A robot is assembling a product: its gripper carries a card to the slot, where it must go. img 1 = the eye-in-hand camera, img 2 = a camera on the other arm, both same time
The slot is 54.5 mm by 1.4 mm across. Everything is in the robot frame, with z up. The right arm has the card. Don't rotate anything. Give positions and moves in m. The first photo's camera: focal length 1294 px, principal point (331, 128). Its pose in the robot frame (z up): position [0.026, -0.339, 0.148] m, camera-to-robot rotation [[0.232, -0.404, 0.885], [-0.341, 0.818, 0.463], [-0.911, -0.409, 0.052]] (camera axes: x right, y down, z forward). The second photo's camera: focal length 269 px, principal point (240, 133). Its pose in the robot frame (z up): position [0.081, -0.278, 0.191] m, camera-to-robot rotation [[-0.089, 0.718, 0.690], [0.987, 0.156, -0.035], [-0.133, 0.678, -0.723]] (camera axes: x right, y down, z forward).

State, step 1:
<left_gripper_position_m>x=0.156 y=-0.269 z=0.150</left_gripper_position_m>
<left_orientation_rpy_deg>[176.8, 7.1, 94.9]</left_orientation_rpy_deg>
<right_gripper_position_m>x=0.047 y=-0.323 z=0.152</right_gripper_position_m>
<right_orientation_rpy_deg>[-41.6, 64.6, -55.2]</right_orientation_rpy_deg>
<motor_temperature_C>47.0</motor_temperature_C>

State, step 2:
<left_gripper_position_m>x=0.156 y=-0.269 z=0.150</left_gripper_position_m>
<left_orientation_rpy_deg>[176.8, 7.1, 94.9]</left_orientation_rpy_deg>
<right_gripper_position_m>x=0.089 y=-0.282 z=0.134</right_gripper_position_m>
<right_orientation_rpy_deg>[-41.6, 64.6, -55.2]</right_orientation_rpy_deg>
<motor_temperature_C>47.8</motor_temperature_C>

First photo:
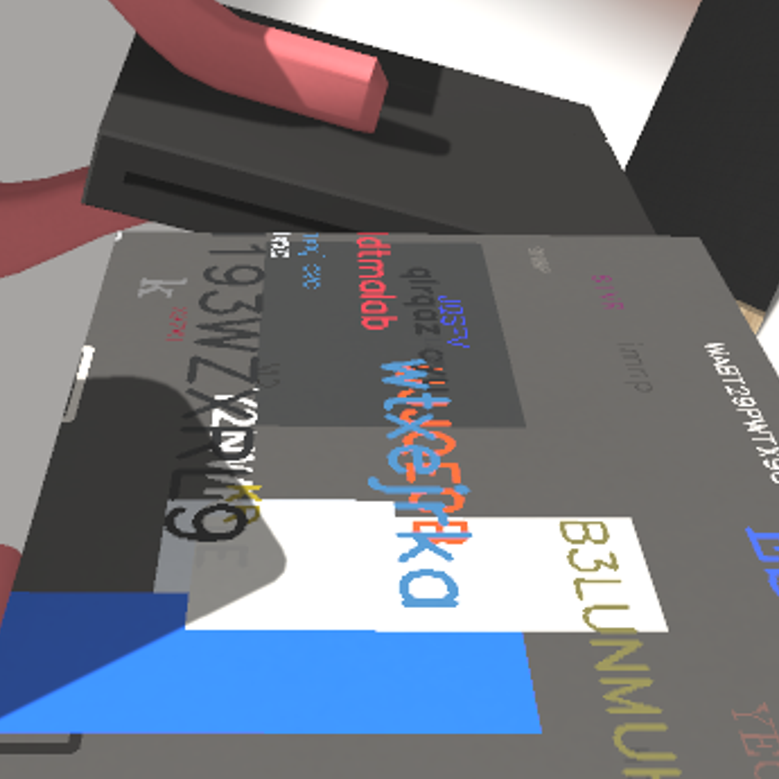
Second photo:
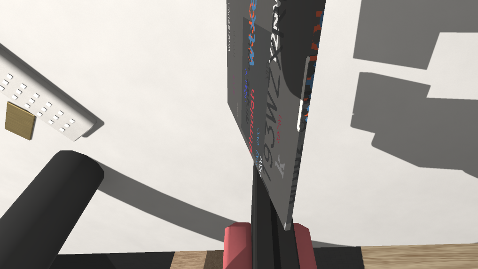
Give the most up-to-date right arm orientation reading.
[-41.6, 64.6, -55.2]

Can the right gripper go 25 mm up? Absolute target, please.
x=0.089 y=-0.282 z=0.159

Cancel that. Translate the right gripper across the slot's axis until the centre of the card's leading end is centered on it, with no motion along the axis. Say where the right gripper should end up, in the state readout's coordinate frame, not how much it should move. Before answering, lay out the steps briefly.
Now at x=0.089 y=-0.282 z=0.134
Move by x=-0.001 y=0.006 z=-0.001
x: 0.089 - 0.001 = 0.088
y: -0.282 + 0.006 = -0.276
z: 0.134 - 0.001 = 0.133
Final answer: x=0.088 y=-0.276 z=0.133
